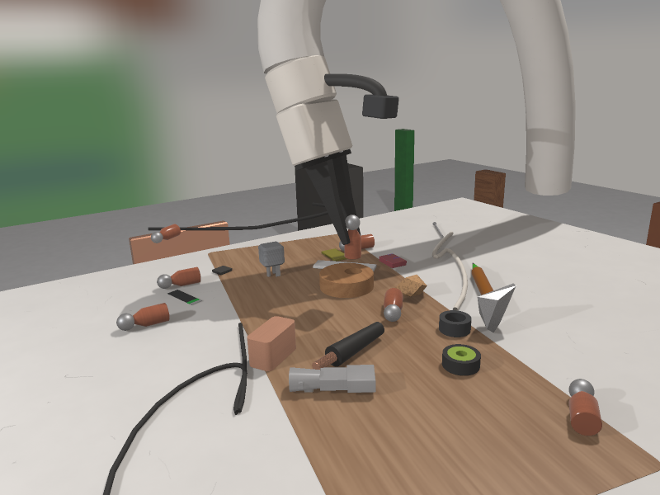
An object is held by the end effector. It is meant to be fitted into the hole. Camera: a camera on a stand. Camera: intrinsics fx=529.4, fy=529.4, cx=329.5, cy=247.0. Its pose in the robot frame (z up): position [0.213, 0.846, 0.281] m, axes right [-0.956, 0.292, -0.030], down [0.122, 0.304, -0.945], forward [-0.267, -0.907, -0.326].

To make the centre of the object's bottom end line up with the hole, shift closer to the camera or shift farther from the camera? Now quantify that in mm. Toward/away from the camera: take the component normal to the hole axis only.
Can't tell exactly from this view: probably between 4 mm closer and 11 mm farther. A closer look or another angle would help.
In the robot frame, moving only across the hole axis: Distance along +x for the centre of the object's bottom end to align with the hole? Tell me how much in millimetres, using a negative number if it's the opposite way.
0
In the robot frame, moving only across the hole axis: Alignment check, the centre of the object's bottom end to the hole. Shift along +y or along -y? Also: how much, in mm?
Unclear from this view: probably between 5 mm -y and 7 mm +y. A closer look or another angle would help.
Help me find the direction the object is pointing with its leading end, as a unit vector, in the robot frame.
[0.00, 0.00, -1.00]
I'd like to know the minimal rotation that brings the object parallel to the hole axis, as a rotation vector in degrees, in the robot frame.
[0, 0, 0]
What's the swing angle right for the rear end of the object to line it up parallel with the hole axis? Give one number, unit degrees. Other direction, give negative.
0.0
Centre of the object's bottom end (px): (353, 256)
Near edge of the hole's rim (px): (353, 274)
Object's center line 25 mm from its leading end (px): (352, 237)
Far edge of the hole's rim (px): (353, 267)
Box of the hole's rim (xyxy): [344, 267, 362, 274]
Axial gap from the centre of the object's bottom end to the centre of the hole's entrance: 19 mm
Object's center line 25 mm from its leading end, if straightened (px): (352, 237)
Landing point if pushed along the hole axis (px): (353, 271)
